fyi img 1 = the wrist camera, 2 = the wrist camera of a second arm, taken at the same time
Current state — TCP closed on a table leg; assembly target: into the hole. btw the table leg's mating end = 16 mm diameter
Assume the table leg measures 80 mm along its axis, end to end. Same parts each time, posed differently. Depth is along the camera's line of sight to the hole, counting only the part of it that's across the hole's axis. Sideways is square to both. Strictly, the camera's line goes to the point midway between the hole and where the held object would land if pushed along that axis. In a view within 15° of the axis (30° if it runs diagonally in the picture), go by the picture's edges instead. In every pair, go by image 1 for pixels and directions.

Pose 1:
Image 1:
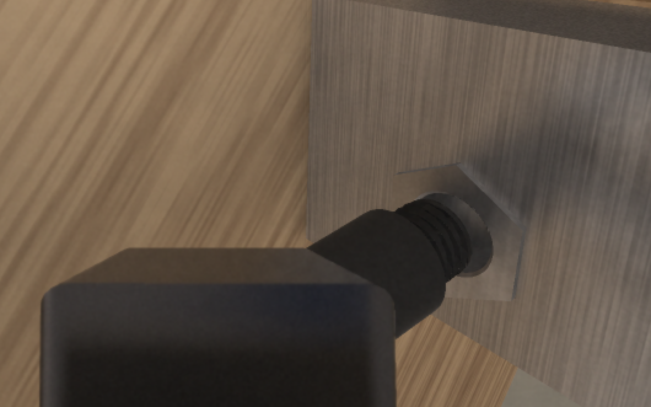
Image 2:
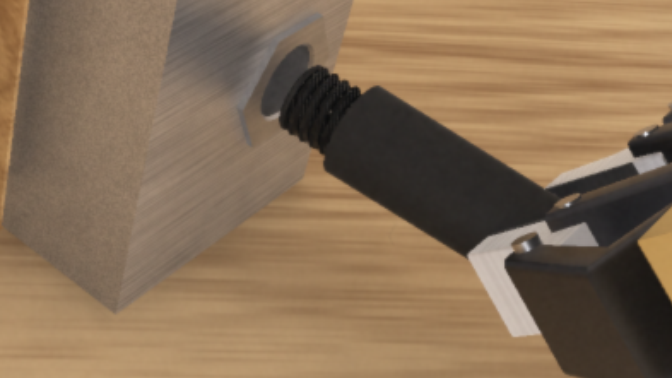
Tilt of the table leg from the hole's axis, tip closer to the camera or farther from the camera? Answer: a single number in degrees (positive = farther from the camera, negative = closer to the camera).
-2

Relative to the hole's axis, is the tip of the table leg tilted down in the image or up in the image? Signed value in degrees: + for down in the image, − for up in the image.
1

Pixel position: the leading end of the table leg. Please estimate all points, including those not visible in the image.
(436, 234)

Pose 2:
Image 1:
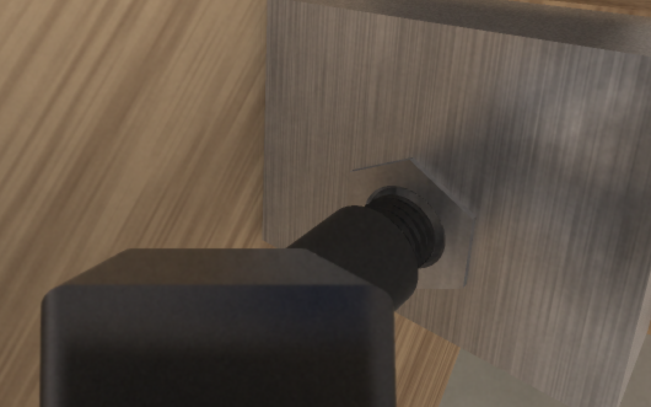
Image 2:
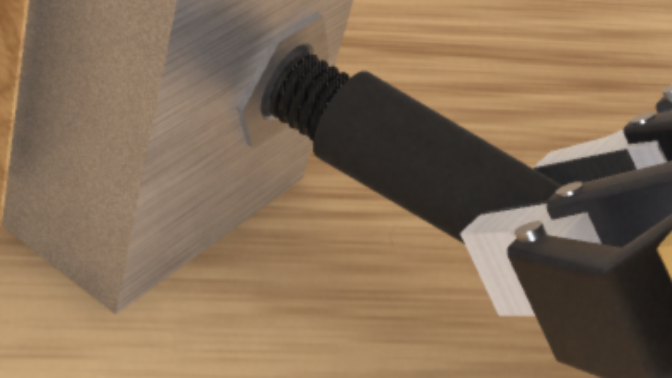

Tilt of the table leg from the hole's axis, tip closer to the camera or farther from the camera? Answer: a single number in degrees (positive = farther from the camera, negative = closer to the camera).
0

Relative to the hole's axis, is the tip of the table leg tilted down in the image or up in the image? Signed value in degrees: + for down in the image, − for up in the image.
0

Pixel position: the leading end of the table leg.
(401, 228)

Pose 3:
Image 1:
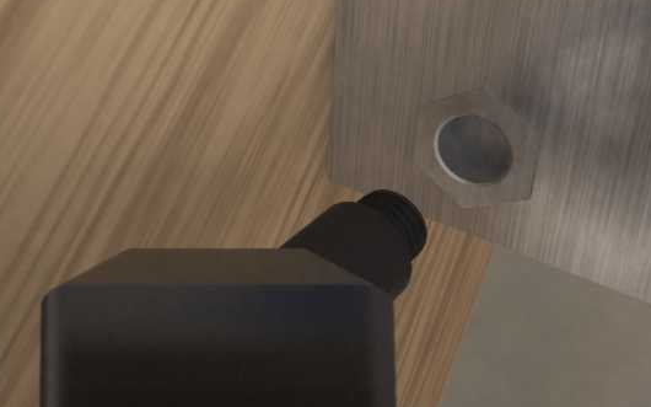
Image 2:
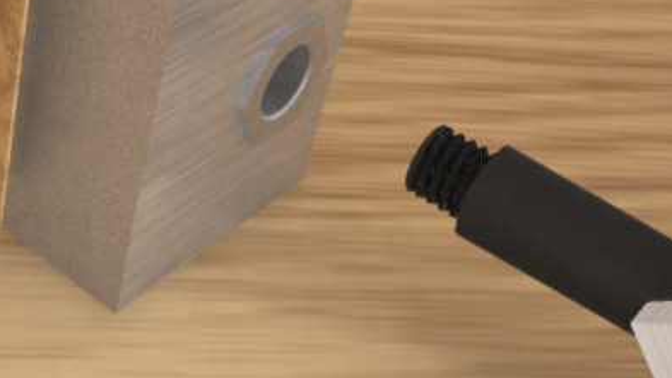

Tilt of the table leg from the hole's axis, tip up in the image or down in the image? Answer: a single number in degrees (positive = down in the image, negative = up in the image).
-1

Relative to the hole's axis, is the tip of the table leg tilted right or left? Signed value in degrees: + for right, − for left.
0

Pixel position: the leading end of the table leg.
(392, 222)

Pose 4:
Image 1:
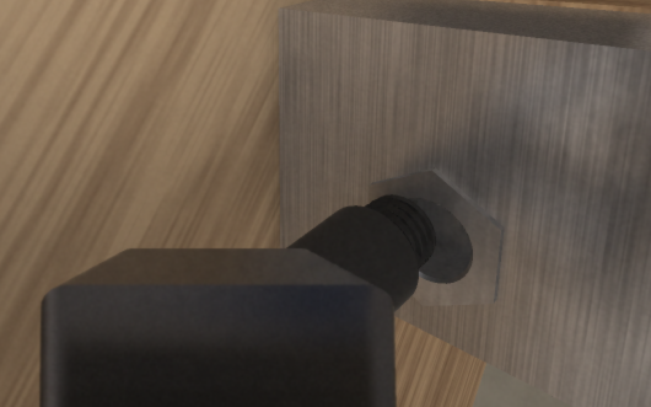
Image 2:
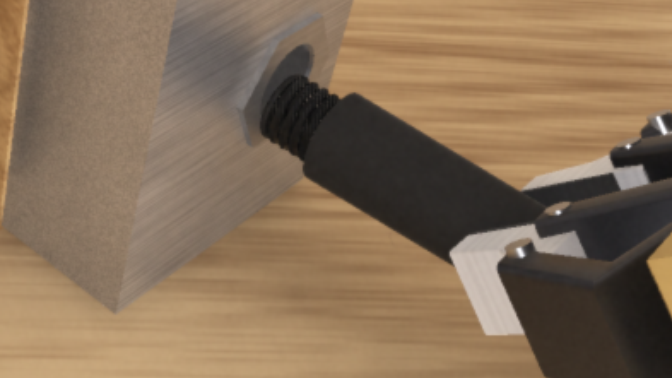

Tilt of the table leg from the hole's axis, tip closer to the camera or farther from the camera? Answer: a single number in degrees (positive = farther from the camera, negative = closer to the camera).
0

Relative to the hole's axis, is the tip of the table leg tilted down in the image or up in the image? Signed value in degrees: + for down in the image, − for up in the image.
0

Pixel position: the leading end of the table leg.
(401, 228)
